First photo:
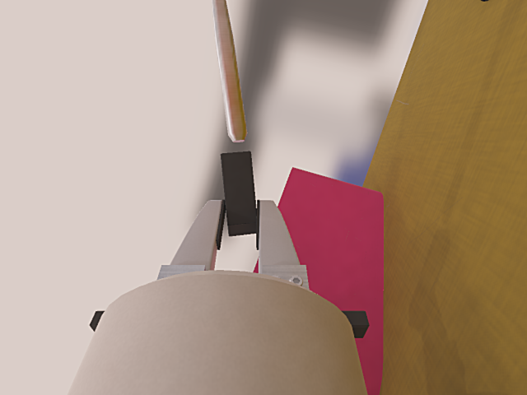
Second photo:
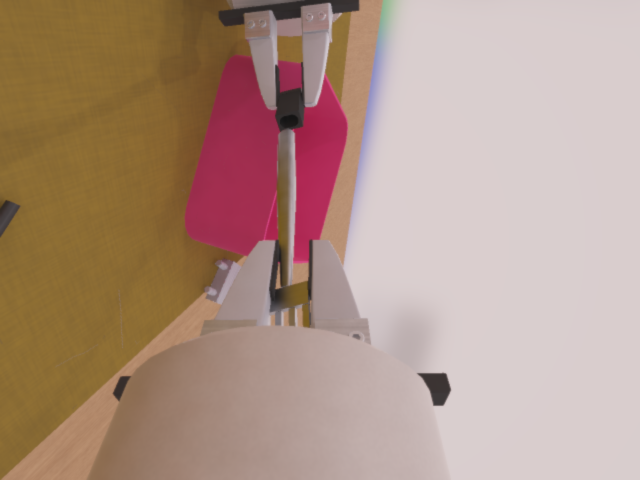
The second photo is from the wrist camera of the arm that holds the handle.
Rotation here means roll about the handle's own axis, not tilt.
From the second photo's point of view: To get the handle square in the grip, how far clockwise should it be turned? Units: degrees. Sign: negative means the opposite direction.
19
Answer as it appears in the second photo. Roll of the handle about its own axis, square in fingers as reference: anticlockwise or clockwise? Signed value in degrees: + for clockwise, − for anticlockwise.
-19
